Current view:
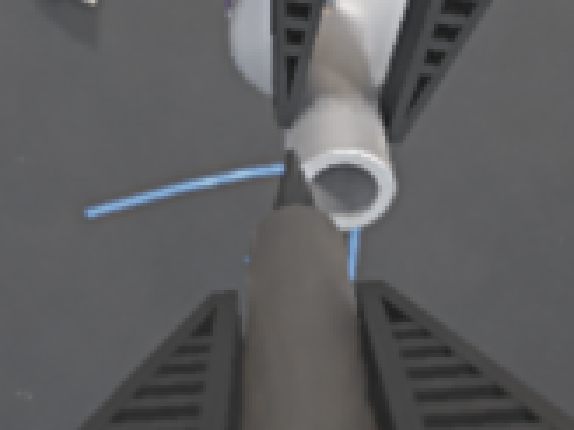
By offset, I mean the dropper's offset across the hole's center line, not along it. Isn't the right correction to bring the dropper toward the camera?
No

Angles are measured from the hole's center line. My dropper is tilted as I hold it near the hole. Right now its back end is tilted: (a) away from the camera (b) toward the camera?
b

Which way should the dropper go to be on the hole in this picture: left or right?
right
